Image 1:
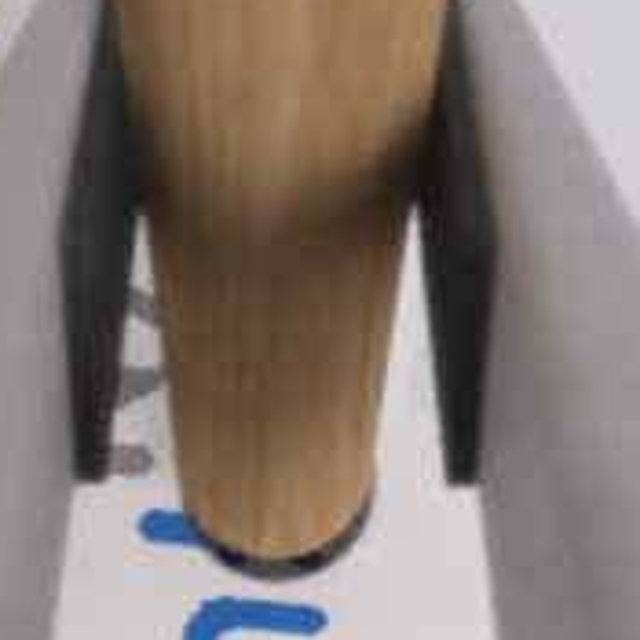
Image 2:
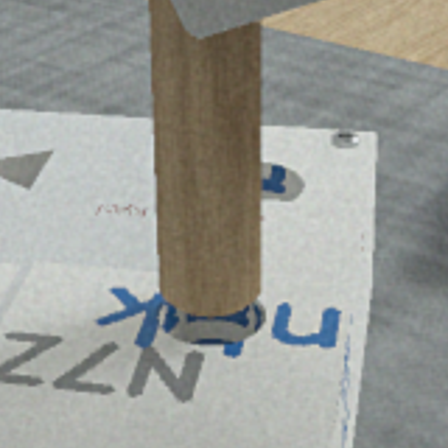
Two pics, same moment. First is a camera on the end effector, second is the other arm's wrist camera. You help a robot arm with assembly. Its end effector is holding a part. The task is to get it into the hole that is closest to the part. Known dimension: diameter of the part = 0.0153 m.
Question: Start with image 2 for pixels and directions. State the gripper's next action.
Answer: It's lined up and straight, so slide it straight in.
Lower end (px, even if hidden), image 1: [274, 463]
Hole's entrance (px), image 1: [274, 476]
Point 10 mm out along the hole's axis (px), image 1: [275, 433]
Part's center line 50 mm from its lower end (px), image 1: [278, 155]
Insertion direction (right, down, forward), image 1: [0.00, 0.60, 0.80]
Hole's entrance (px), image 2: [210, 314]
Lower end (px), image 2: [210, 294]
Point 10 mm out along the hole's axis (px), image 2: [209, 256]
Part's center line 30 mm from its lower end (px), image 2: [206, 110]
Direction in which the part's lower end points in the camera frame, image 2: [0.05, 0.93, 0.37]
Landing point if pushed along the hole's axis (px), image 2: [210, 314]
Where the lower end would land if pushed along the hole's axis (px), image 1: [274, 477]
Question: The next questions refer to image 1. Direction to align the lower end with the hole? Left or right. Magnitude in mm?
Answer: 0.0 mm
